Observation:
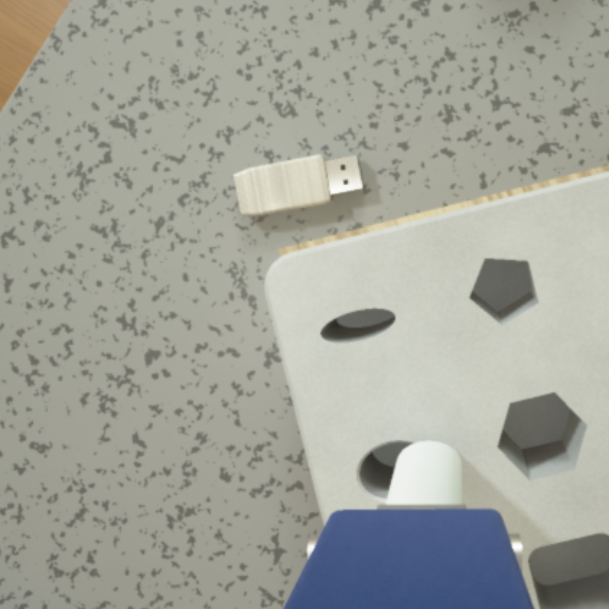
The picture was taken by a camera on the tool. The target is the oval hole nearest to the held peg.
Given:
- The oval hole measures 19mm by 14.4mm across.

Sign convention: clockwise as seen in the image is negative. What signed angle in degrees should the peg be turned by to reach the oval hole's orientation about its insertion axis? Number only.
14
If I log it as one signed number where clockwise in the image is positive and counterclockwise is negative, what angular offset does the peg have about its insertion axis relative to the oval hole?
14°
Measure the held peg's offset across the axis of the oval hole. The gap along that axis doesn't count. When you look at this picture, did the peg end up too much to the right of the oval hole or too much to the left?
right
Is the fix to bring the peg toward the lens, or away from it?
Away from the lens, 4 mm.
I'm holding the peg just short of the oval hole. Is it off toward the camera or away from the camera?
It's off toward the camera.
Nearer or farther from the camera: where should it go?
farther
